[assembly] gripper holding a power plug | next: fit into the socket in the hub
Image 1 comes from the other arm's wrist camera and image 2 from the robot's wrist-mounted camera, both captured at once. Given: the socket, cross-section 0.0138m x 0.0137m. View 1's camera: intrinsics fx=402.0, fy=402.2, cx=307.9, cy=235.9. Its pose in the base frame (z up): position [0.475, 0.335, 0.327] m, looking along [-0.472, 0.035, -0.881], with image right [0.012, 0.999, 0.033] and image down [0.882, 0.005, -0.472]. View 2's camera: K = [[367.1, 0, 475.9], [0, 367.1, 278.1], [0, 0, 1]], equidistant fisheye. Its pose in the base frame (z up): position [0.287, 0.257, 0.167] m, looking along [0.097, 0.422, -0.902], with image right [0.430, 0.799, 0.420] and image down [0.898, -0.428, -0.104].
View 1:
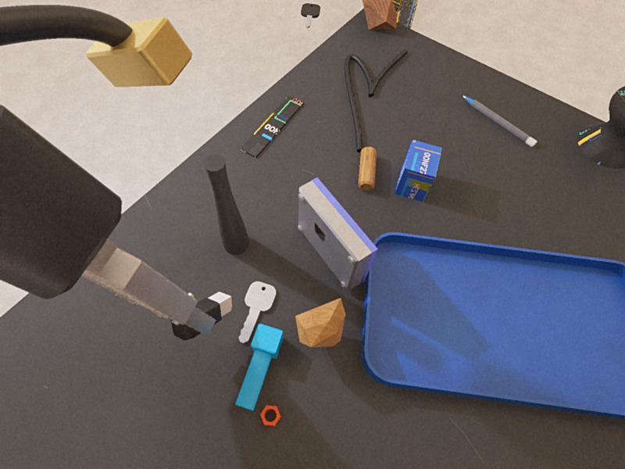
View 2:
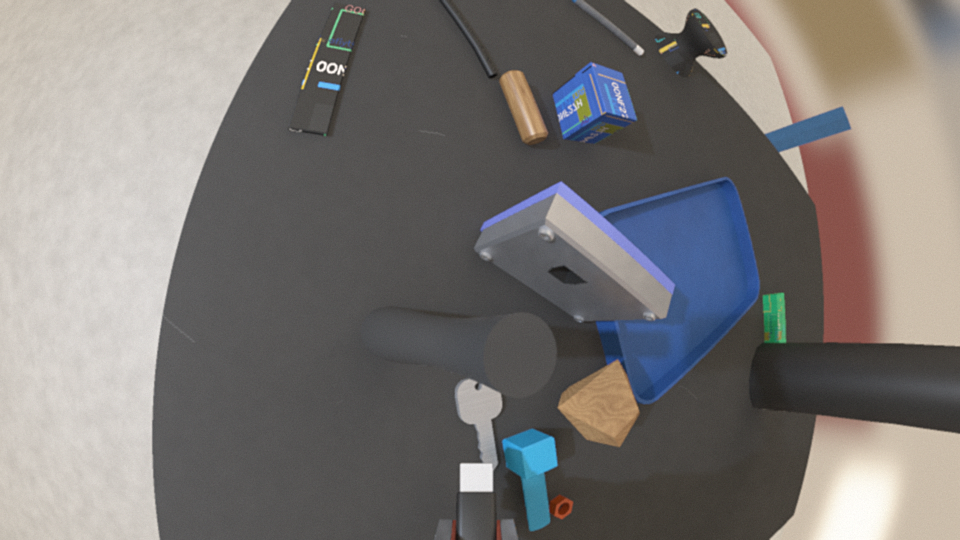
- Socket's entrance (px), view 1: (319, 232)
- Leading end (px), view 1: (226, 301)
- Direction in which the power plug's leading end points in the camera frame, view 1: [0.57, -0.31, 0.76]
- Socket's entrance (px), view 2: (565, 275)
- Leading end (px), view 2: (476, 466)
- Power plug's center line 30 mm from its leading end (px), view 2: (476, 533)
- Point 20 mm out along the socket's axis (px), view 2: (549, 316)
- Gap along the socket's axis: 91 mm
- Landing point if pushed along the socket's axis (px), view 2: (558, 283)
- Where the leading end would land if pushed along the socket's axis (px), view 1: (322, 243)
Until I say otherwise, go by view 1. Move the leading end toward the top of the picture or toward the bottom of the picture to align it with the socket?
Up
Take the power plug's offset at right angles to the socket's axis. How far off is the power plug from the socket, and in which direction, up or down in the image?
8 mm down
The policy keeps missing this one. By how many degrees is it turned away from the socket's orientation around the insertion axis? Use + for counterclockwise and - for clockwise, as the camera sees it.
32°
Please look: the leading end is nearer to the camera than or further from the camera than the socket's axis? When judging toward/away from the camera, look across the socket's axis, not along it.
Further
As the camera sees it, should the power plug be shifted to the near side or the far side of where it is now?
the near side
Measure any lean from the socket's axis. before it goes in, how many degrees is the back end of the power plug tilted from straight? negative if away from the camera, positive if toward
+32°
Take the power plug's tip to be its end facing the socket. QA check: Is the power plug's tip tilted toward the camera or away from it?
The tip is tilted 32° away from the camera.
